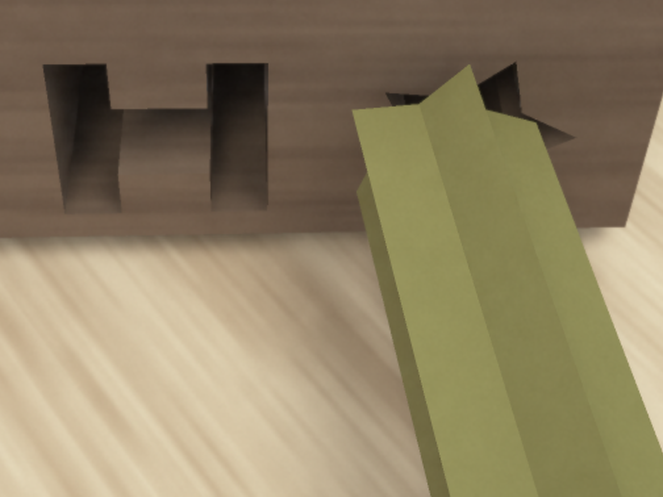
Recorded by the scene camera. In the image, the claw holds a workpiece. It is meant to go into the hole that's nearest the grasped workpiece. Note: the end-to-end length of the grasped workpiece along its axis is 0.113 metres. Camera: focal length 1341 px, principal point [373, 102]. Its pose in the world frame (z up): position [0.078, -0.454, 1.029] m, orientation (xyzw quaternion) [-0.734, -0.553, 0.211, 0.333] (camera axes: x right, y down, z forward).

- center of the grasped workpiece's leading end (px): [436, 138]
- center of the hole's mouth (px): [469, 138]
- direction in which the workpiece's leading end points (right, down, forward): [-0.19, -0.70, 0.69]
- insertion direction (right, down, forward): [-0.07, -0.69, 0.72]
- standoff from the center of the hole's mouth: 3.5 mm
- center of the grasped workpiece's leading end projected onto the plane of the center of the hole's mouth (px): [433, 123]
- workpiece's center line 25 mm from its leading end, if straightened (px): [454, 261]
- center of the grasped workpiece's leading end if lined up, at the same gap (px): [471, 154]
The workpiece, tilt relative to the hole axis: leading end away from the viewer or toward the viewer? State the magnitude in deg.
3° toward
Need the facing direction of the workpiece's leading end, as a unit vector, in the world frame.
[-0.99, 0.11, 0.03]
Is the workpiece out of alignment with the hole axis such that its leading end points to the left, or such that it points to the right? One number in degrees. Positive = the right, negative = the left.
-6
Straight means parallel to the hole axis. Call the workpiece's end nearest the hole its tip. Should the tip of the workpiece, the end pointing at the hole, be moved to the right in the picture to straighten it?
Yes
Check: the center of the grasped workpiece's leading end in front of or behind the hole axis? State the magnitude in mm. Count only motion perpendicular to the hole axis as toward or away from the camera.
4.9 mm in front
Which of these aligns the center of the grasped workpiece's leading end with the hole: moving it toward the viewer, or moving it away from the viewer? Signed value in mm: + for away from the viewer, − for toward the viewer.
+4.9
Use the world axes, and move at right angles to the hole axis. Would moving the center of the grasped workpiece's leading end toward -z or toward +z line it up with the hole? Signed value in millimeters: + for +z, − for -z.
-3.7
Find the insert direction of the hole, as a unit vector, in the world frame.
[-0.97, 0.23, 0.00]
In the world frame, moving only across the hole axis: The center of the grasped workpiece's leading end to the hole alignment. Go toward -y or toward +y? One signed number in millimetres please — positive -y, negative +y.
-5.9
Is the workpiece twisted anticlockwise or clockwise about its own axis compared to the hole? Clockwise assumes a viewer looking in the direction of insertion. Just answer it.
anticlockwise
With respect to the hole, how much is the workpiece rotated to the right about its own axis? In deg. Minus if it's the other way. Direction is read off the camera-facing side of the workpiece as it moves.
-5
